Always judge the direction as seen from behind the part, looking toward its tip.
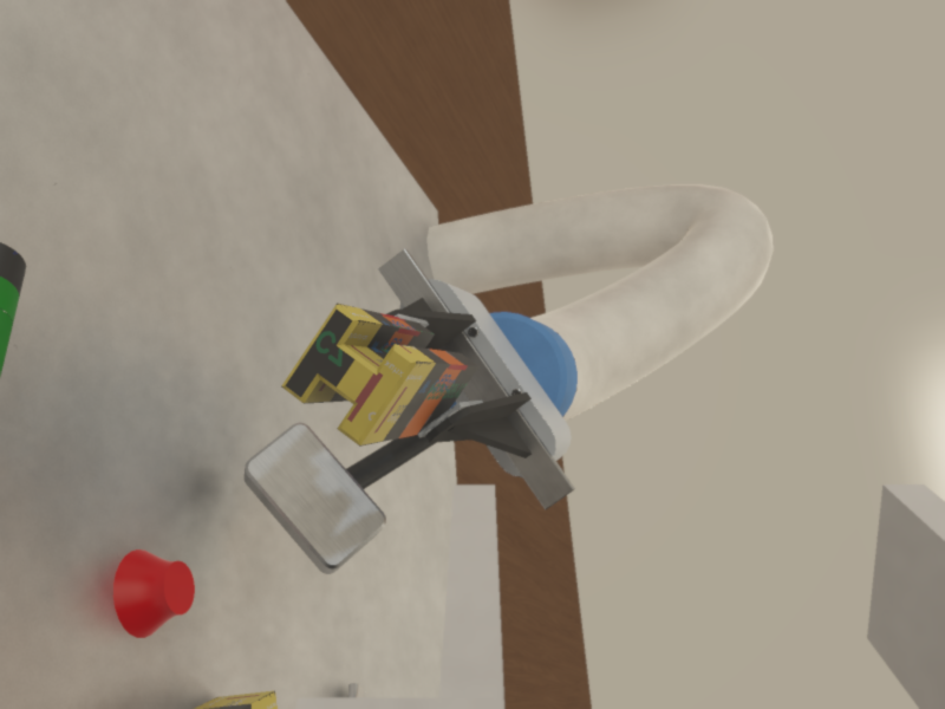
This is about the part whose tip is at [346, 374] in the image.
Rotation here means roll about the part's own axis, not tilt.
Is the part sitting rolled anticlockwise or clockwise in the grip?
clockwise
